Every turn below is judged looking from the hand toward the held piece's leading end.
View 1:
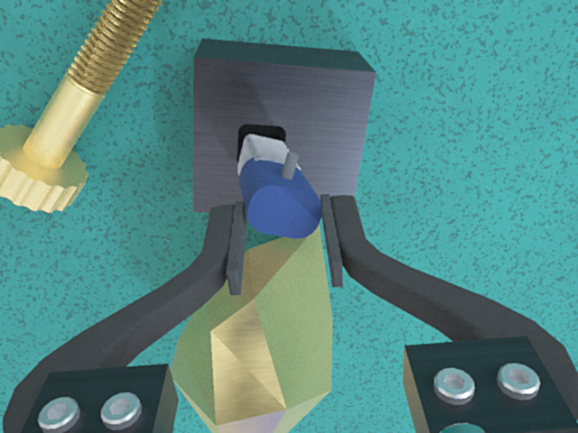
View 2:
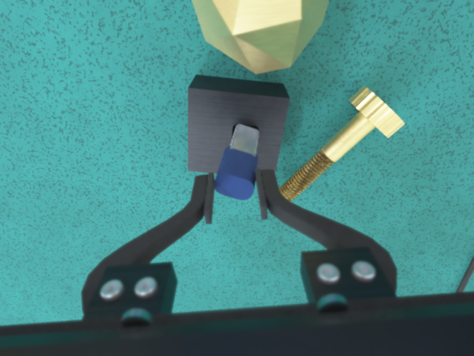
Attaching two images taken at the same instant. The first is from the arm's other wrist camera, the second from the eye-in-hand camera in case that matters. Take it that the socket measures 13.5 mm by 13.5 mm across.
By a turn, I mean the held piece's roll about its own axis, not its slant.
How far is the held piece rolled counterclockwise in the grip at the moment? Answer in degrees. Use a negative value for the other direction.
-20
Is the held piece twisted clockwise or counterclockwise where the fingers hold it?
Clockwise
